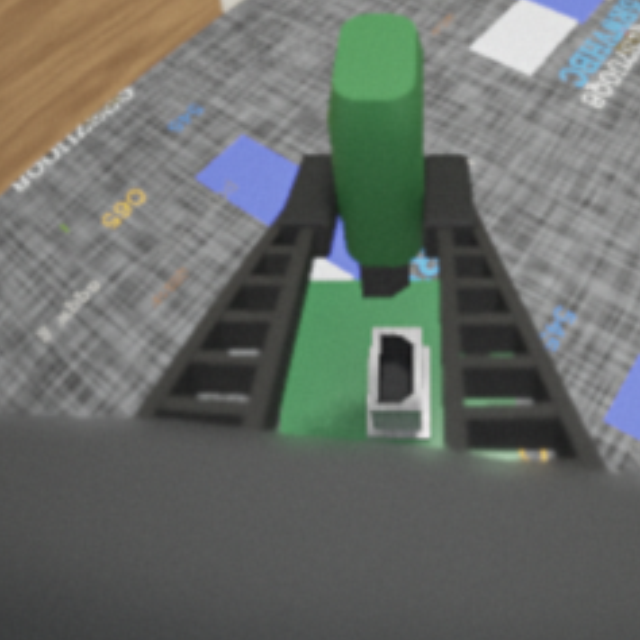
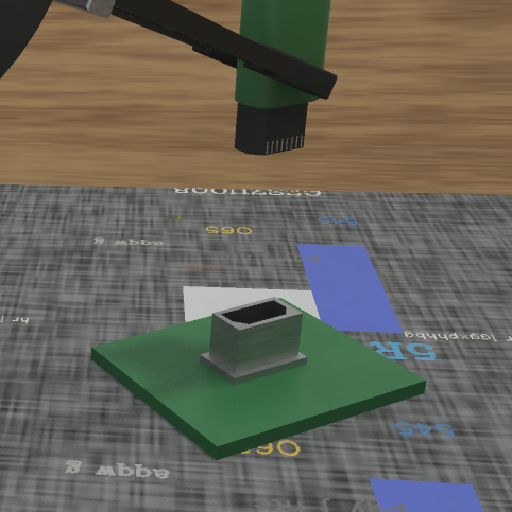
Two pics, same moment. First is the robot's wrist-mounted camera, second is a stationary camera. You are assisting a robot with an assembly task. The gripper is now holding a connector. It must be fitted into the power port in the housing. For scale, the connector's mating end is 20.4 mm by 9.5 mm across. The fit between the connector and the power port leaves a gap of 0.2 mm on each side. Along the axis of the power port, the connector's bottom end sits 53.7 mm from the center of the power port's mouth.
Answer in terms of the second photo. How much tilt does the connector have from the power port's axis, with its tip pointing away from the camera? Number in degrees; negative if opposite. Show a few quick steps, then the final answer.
Tip at (272, 147)
30 mm back along its center line: (282, 44)
If it were straight, that would be at (282, 44)
The difference has a component of 0.0 px towards the camera
At about 0.79 px/mm, that's 0.0 / 0.79 = 0.0 mm
Its tail end leans asin(0.0 / 30) = 0° that way
Answer: 0
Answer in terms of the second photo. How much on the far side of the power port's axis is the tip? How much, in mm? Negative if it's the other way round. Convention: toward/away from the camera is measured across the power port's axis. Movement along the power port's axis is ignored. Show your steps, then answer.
The second photo: tip at (272, 147), power port at (257, 313)
The first photo: tip at (388, 256), power port at (396, 368)
Let g be the gap along the axis, d the offset away from the second photo's camera, and s the offset to the right in the second photo
s ≈ -0.1 mm
In the second photo it looks 48.4 mm out along the axis: 0.9 g + 0.43 d = 48.4
In the first photo it looks 0.0 mm across the axis (right is positive): -0.69 d + 0.72 s = 0.0
Solving: g = 53.8 mm, d = -0.1 mm
Answer: -0.1
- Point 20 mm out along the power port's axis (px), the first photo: (393, 333)
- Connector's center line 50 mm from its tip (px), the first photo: (376, 70)
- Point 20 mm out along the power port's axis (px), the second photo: (263, 254)
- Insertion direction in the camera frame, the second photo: [0.03, 0.90, 0.44]
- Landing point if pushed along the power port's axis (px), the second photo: (257, 313)
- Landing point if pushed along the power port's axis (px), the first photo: (396, 368)
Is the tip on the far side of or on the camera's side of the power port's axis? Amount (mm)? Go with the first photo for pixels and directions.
Camera's side, 0.1 mm
